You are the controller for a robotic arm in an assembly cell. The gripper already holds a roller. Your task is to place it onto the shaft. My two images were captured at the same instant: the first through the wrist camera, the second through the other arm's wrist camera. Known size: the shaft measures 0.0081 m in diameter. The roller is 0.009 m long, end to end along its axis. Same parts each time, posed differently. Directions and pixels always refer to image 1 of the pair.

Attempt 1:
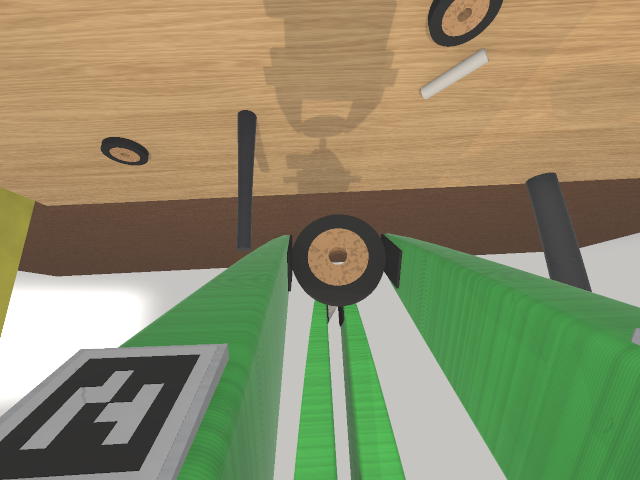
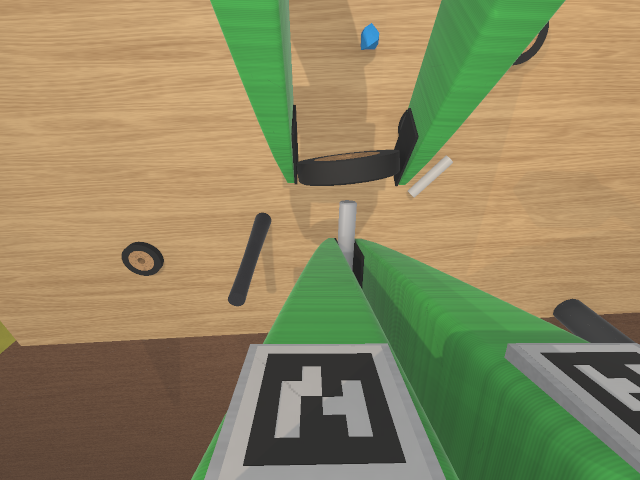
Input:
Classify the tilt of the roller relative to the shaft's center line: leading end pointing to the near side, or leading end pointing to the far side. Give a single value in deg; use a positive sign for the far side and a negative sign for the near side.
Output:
4
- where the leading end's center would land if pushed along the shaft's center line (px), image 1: (336, 268)
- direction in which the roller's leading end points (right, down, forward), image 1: [0.09, 0.40, 0.91]
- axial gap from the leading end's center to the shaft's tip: 1.10 cm

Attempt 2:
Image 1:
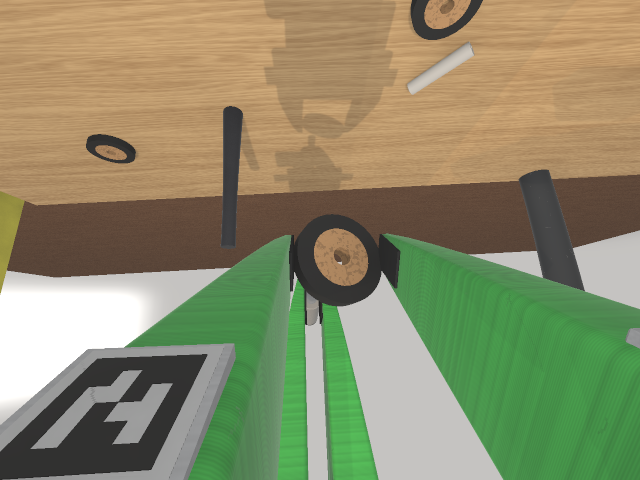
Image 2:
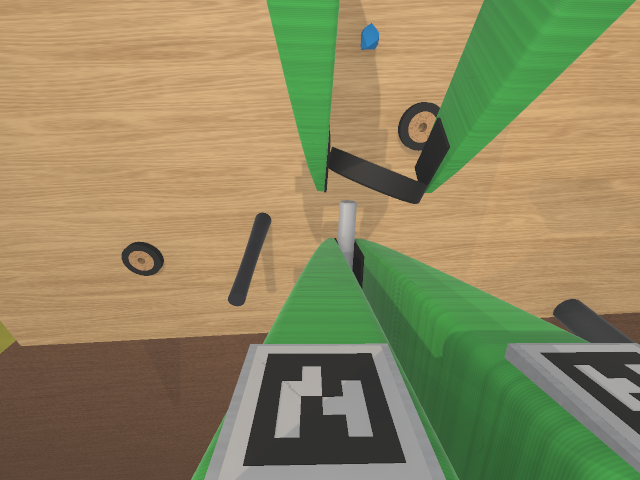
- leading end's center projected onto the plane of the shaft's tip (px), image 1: (333, 266)
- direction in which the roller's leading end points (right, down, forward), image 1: [-0.38, 0.38, 0.84]
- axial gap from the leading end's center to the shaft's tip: 0.77 cm

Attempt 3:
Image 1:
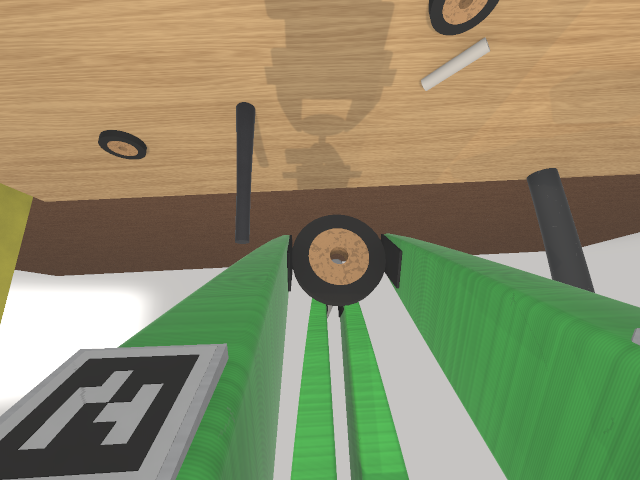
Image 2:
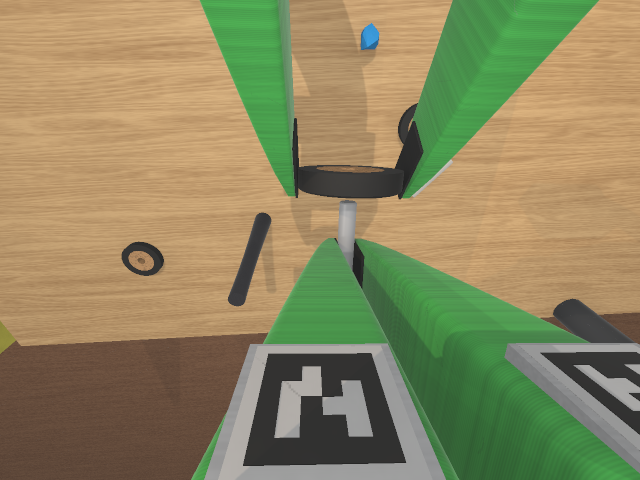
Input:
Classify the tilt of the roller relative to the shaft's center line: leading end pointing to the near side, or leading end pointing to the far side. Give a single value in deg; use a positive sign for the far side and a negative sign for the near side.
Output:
0
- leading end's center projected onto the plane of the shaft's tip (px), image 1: (336, 265)
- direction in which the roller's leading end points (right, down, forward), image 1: [-0.05, 0.42, 0.91]
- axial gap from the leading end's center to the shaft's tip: 0.58 cm
